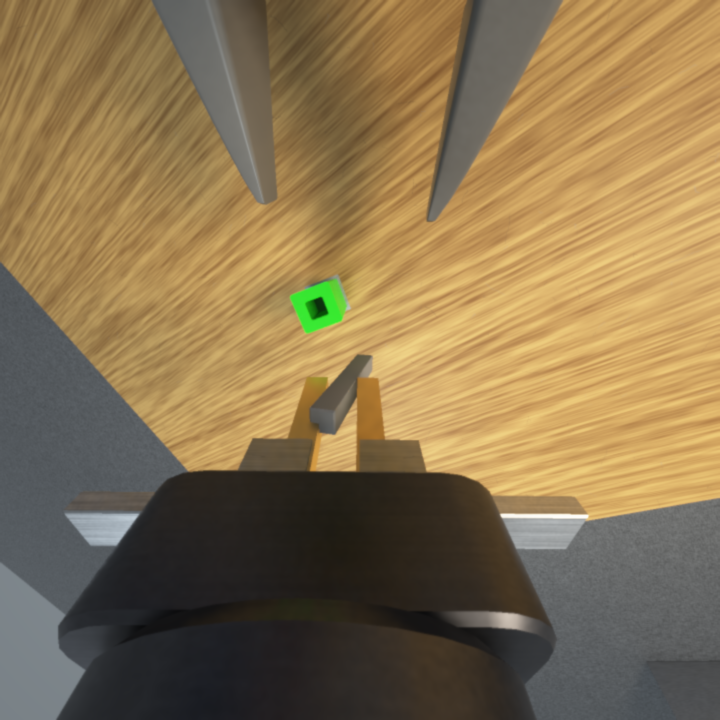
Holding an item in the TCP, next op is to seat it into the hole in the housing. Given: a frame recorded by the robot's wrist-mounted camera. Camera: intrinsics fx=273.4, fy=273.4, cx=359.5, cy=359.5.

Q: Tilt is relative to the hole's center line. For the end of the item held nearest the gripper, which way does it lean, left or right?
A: left
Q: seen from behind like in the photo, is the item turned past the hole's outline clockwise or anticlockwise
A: clockwise
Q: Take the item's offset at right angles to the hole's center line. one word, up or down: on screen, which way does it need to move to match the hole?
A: up
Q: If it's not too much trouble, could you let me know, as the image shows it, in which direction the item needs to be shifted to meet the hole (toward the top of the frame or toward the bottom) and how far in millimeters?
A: Toward the top of the frame, 32 mm
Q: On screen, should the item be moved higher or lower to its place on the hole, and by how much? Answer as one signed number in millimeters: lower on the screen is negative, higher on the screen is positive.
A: +32 mm
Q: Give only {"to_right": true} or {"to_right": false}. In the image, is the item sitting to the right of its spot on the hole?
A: {"to_right": true}
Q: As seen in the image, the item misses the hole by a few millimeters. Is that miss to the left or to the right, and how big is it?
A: To the right, 30 mm
